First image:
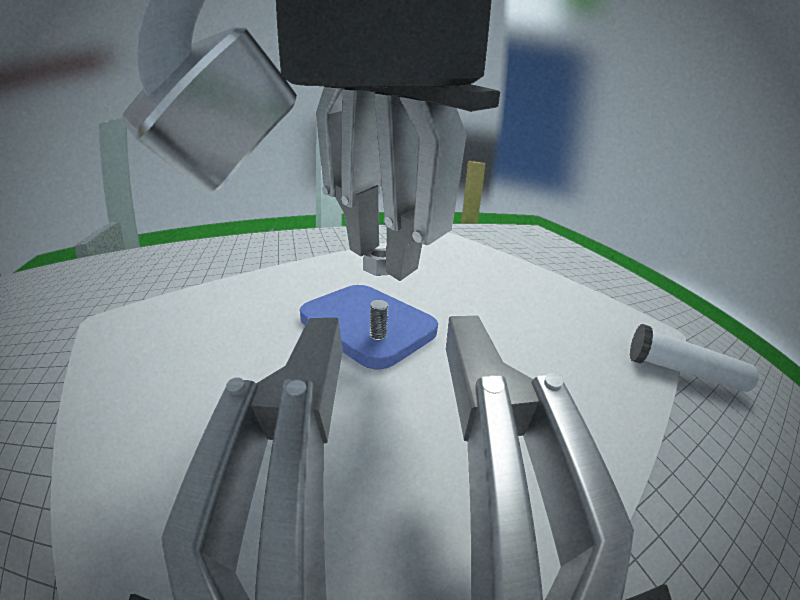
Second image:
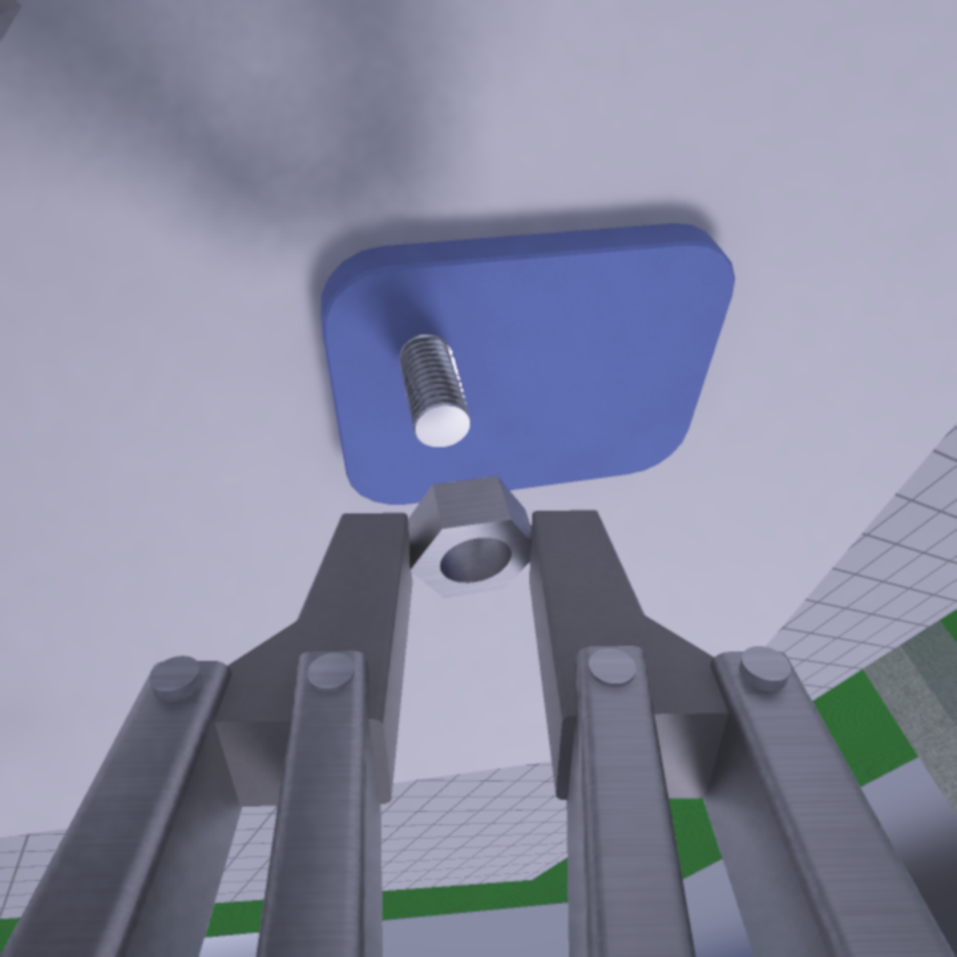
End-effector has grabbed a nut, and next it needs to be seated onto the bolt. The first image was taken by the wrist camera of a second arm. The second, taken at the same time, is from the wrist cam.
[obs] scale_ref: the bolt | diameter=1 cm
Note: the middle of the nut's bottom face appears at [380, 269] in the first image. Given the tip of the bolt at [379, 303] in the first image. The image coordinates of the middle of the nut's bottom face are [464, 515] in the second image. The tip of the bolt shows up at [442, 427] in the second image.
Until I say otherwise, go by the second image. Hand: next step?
It's lined up and straight, so guide it straight on.
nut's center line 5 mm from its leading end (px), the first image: [381, 260]
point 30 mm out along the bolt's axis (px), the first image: [381, 250]
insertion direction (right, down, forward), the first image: [-0.06, 0.88, 0.47]
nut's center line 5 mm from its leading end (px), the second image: [471, 541]
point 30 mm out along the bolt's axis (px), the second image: [478, 570]
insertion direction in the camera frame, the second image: [-0.20, -0.71, 0.67]
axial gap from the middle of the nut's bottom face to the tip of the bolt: 19.8 mm
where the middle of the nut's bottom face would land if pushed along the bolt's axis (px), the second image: [442, 427]
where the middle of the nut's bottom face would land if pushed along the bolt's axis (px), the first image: [379, 303]
